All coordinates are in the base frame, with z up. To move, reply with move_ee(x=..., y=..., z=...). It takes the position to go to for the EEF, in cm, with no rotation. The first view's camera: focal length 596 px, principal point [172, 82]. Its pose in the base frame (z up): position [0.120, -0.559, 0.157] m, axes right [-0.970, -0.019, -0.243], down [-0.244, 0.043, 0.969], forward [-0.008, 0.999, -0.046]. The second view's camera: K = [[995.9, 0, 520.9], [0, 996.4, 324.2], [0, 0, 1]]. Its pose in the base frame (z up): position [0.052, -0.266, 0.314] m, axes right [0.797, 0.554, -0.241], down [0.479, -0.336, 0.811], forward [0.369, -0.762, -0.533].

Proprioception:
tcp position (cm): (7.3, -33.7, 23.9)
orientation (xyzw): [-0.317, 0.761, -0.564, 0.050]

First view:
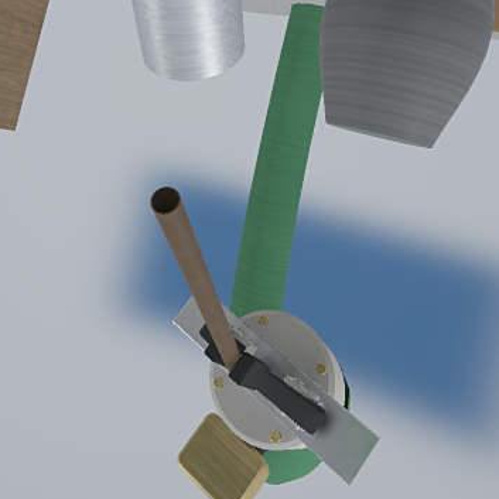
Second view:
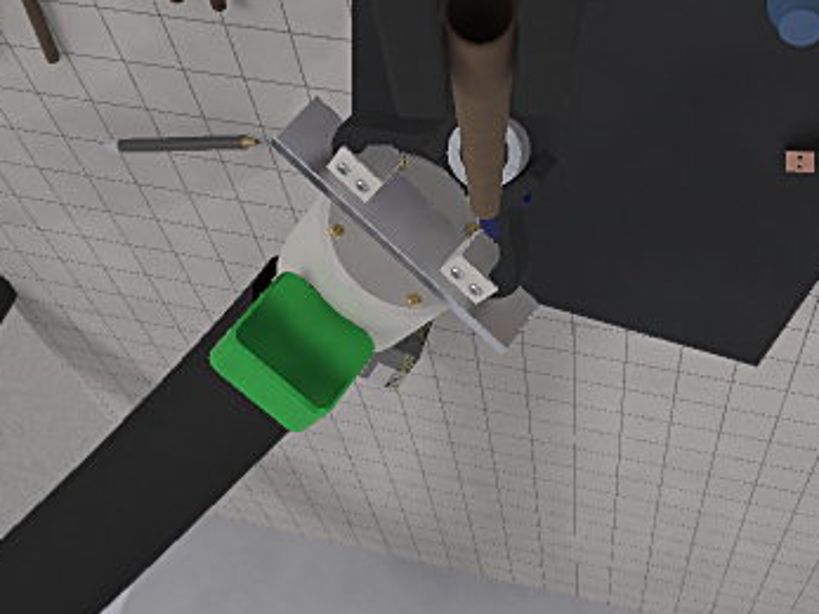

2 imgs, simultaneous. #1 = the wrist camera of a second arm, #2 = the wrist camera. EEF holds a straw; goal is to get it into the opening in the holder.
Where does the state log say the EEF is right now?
(7.3, -33.7, 23.9)
